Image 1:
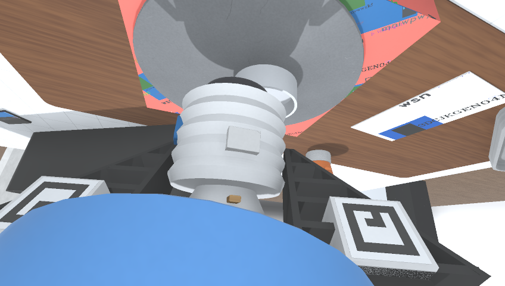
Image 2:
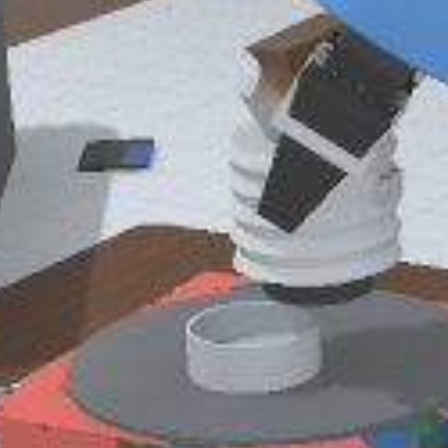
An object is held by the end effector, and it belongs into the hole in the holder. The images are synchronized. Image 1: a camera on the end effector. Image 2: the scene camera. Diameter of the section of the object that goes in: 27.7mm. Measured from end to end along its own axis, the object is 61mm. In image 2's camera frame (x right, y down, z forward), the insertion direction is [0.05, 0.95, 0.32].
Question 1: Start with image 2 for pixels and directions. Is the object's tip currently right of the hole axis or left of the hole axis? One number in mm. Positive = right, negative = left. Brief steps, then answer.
Leading end at (320, 286), hole at (251, 323)
Gap along the axis ≈ 5.4 mm
Pushed straight in, it lands at (321, 308)
Its miss has a component of 70.4 px right
Scale that way ≈ 4.28 px/mm
Offset = 70.4 / 4.28 = 16.4 mm
Answer: 16.4
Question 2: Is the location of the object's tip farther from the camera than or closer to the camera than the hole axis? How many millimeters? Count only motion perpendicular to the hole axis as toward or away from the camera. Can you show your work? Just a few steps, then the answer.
Image 2: leading end at (320, 286), hole at (251, 323)
Image 1: leading end at (236, 97), hole at (263, 106)
Let g be the gap along the axis, d the offset away from image 2's camera, and s the offset to the right in image 2
s ≈ 16.4 mm
In image 2 it looks 7.5 mm out along the axis: 0.94 g + 0.34 d - 0.01 s = 7.5
In image 1 it looks -11.1 mm across the axis (right is positive): -0.97 d - 0.24 s = -11.1
Solving: g = 5.5 mm, d = 7.4 mm
Answer: Farther, 7.4 mm
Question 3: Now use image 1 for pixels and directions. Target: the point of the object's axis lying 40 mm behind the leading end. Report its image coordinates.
(225, 198)
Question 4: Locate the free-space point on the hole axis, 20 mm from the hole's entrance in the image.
(261, 145)
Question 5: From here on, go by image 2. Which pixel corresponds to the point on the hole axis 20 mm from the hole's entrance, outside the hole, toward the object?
(246, 242)
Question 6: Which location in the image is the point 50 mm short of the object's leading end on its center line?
(306, 80)
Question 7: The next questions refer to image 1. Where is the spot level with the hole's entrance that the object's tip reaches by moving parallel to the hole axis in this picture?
(237, 86)
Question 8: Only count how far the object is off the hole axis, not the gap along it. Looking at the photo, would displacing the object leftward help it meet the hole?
No
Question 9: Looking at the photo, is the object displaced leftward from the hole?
Yes
